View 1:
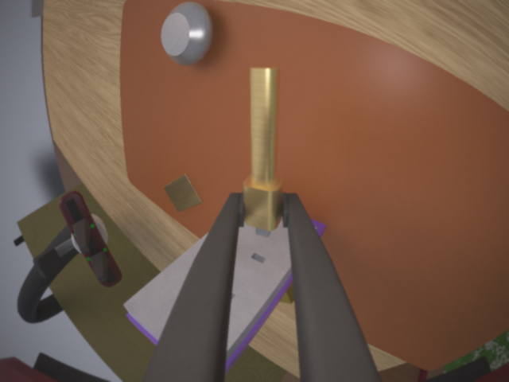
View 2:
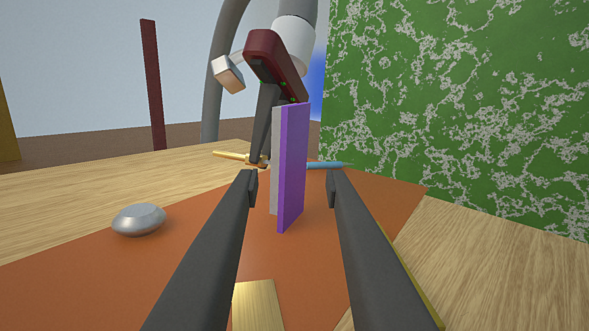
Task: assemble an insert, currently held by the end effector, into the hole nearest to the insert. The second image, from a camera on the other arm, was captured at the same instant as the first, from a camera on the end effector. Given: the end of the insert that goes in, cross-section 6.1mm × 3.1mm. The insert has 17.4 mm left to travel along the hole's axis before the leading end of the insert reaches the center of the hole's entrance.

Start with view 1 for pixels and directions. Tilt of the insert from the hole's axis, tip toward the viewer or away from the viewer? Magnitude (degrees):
toward, 1°
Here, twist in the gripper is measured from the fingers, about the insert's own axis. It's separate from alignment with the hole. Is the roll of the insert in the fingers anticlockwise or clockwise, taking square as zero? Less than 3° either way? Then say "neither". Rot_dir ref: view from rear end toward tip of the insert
clockwise
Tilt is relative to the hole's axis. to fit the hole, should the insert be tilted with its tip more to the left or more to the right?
left
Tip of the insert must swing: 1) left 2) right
1
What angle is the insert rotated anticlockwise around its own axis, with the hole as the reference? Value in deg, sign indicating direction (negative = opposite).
9
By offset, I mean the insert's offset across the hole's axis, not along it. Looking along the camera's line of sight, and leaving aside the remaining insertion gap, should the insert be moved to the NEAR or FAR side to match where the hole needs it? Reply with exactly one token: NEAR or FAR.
FAR
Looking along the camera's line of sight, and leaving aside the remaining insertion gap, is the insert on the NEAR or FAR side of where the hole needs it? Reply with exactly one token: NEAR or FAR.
NEAR
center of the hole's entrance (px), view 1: (258, 257)
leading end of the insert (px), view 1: (263, 234)
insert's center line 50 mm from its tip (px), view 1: (264, 124)
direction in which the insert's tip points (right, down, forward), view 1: [-0.01, 0.85, 0.53]
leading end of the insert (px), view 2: (271, 162)
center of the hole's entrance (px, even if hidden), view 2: (285, 166)
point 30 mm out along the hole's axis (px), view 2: (260, 161)
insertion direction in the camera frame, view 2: [0.91, 0.17, -0.37]
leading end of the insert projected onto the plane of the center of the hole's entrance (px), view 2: (286, 165)
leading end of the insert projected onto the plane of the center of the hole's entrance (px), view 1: (261, 259)
